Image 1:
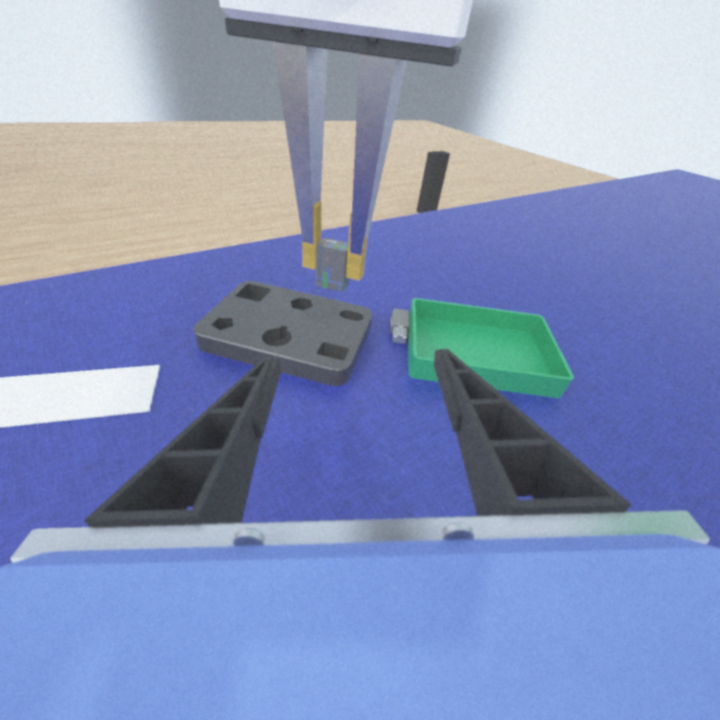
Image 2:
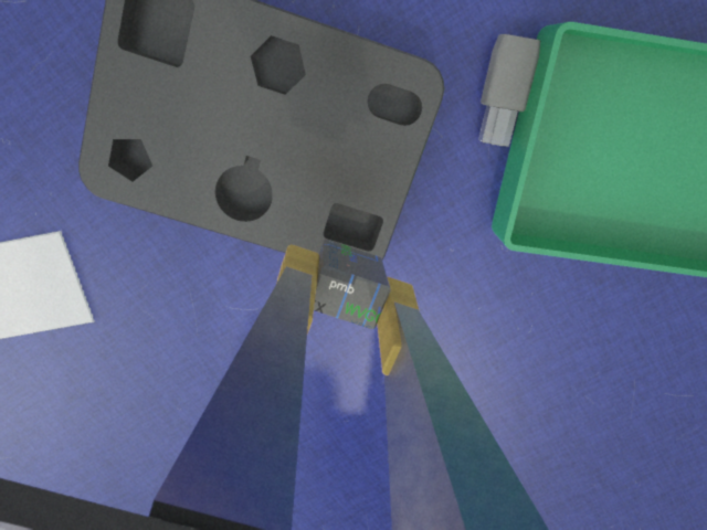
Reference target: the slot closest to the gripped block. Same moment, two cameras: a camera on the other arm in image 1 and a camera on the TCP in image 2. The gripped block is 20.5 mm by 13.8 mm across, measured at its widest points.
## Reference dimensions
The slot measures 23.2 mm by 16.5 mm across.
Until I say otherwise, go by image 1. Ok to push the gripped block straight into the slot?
Not yet. Swing the gripped block's back end 2 deg to the near side, pivoting on its leading end. Move the gripped block 3 mm right and 3 mm to the near side. Then guide it straight in.

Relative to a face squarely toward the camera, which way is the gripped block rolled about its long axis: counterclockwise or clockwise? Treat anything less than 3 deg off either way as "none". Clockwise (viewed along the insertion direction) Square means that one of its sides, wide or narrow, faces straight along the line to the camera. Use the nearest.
Clockwise

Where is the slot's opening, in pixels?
[333, 351]

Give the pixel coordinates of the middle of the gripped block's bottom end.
[332, 285]

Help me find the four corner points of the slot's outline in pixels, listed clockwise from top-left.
[322, 341], [349, 348], [343, 361], [315, 353]

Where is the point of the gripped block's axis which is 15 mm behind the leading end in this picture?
[333, 265]

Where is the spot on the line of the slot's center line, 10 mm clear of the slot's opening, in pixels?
[333, 341]

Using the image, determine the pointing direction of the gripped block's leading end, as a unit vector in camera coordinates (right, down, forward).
[-0.10, 0.77, 0.63]

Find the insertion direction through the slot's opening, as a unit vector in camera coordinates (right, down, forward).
[-0.10, 0.75, 0.66]

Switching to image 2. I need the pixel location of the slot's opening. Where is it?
[353, 227]

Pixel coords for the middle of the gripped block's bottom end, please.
[346, 266]

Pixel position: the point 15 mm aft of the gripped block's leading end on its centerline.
[348, 281]

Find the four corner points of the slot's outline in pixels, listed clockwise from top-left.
[333, 201], [385, 217], [372, 252], [321, 237]

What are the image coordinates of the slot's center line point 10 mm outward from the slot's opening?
[353, 234]

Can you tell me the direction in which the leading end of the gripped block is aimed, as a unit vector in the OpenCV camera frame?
[-0.02, -0.30, 0.95]

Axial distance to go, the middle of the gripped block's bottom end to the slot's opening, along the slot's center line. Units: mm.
57 mm

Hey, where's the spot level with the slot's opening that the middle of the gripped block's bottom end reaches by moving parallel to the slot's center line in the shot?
[345, 220]

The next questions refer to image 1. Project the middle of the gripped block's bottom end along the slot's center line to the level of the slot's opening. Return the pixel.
[328, 348]
